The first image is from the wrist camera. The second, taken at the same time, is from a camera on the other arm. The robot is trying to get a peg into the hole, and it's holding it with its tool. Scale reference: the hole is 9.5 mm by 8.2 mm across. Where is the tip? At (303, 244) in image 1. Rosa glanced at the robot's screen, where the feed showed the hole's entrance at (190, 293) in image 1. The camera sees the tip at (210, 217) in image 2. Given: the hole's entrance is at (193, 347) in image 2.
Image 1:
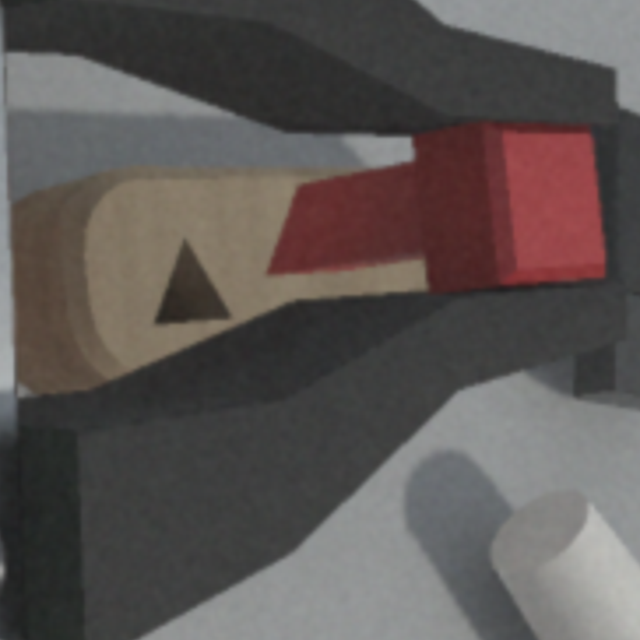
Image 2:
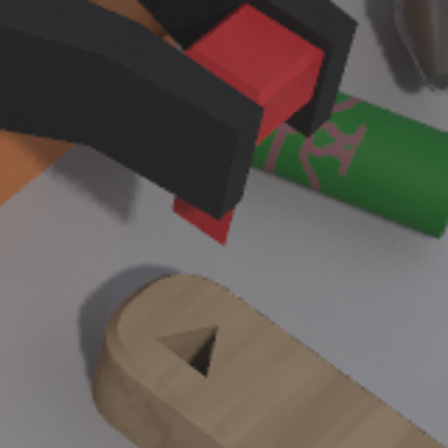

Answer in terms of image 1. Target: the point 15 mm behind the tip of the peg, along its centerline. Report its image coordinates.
(425, 222)
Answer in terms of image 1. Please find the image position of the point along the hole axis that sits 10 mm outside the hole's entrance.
(259, 279)
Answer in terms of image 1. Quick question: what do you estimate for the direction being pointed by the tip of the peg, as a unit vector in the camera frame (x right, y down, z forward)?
[-0.77, 0.13, 0.62]
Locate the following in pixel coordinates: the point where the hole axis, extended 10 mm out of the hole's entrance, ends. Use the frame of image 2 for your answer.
(208, 299)
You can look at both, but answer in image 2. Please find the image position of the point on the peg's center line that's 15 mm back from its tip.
(231, 133)
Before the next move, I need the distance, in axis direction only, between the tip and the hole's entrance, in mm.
21
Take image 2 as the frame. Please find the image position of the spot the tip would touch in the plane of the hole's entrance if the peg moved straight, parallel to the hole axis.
(178, 322)
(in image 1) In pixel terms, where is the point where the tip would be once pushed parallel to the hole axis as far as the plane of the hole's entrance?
(152, 276)
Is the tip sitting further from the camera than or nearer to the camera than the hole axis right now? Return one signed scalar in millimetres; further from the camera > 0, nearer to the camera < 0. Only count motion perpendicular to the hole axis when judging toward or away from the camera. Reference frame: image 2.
4
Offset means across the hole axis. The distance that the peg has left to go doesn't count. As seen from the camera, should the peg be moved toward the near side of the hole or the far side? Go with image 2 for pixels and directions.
near
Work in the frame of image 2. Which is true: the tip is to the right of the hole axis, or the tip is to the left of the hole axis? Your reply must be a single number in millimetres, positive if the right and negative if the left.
-3
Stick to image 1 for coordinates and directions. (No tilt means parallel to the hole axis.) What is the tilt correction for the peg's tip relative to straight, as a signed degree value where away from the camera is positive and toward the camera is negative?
-2°
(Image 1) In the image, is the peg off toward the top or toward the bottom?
Top
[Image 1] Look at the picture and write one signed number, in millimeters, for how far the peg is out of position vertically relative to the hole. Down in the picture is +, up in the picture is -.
-2 mm
